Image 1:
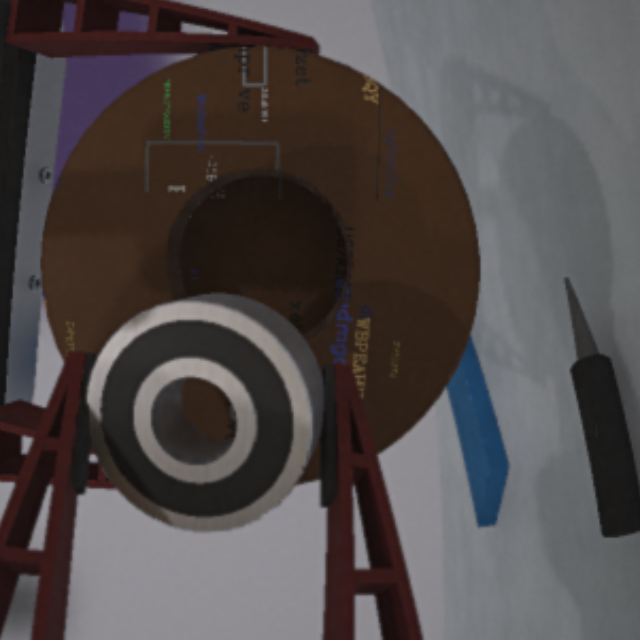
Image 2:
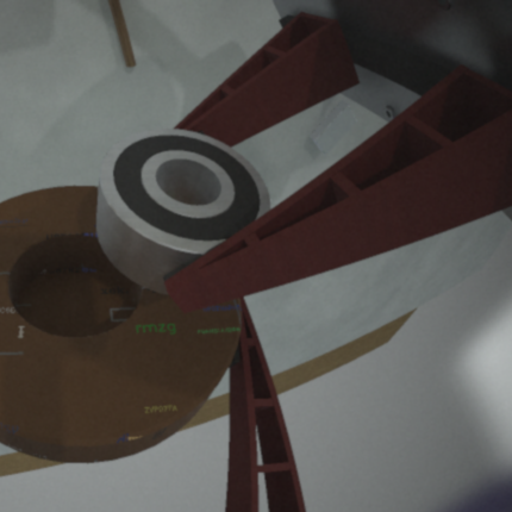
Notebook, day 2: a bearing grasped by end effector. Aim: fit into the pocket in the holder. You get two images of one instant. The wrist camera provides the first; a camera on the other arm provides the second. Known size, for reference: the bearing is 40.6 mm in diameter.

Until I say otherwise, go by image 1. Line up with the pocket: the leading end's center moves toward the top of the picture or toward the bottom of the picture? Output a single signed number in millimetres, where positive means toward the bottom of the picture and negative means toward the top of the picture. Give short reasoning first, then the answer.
Leading end at [219, 400], pocket at [257, 262]
Gap along the axis ≈ 23.6 mm
Pushed straight in, it lands at [233, 376]
Its miss has a component of 114.6 px toward the bottom of the picture
Scale that way ≈ 4.53 px/mm
Offset = 114.6 / 4.53 = 25.3 mm
Answer: -25.3
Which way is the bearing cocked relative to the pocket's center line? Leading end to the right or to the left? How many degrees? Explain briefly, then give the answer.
Leading end at [219, 400]
10 mm back along its center line: [204, 412]
If it were straight, that would be at [212, 413]
The difference has a component of 8.2 px to the left
At about 5.58 px/mm, that's 8.2 / 5.58 = 1.5 mm
Its rear end leans asin(1.5 / 10) = 9° that way, so its leading end points to the right
Answer: right, 9 degrees
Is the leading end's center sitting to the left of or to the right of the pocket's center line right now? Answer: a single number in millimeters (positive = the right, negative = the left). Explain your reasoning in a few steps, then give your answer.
Leading end at [219, 400], pocket at [257, 262]
Gap along the axis ≈ 23.6 mm
Pushed straight in, it lands at [233, 376]
Its miss has a component of 22.1 px to the left
Scale that way ≈ 4.52 px/mm
Offset = 22.1 / 4.52 = 4.9 mm
Answer: -4.9
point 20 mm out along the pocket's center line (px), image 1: [250, 266]
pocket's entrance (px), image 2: [75, 279]
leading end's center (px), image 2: [174, 228]
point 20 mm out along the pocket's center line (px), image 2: [75, 229]
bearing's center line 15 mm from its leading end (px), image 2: [187, 186]
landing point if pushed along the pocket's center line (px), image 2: [160, 287]
